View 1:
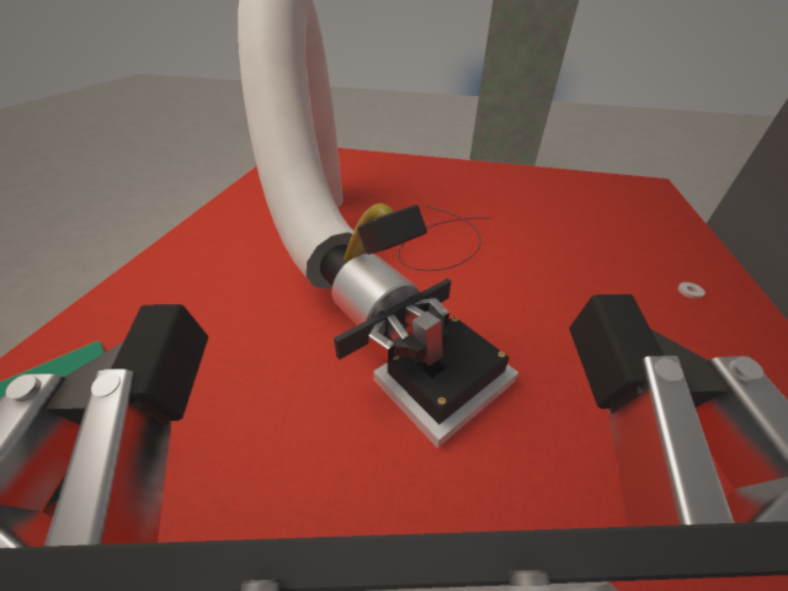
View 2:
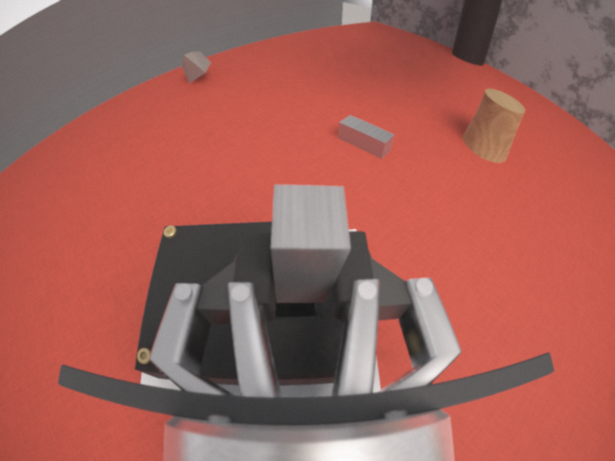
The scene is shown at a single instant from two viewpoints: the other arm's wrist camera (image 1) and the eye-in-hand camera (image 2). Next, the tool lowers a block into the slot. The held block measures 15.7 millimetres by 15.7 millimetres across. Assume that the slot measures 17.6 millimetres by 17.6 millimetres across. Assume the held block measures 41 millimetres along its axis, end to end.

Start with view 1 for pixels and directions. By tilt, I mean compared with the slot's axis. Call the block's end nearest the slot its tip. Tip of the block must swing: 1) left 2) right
1
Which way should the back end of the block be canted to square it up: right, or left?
It should be canted right.
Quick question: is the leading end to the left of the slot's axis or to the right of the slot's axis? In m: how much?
0.0030 m left
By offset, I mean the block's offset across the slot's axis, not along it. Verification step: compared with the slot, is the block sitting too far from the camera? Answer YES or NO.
NO
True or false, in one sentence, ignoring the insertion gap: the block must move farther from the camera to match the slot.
True, it must move farther from the camera.
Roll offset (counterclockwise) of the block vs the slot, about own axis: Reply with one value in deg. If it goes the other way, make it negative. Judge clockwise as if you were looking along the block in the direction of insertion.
-1
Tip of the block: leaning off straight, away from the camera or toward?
Toward
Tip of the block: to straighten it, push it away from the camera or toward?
Away
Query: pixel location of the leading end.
(429, 356)
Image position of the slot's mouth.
(432, 365)
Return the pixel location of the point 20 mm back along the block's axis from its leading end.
(428, 339)
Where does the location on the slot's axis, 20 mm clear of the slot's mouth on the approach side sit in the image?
(433, 350)
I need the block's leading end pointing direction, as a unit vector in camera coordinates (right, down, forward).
[0.12, 0.79, 0.61]
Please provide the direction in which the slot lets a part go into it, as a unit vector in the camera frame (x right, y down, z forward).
[-0.01, 0.75, 0.66]
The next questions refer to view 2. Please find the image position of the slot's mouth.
(293, 293)
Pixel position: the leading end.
(300, 280)
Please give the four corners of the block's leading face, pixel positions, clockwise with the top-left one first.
(277, 258), (322, 259), (324, 302), (276, 302)
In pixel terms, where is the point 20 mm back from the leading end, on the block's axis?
(304, 256)
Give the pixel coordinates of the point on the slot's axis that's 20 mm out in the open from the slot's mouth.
(290, 268)
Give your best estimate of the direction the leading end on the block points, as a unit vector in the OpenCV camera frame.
[-0.07, 0.49, 0.87]
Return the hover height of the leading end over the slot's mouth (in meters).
0.0136
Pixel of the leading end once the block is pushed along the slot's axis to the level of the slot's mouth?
(301, 296)
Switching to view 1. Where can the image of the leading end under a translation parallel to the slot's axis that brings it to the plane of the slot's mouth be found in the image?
(428, 366)
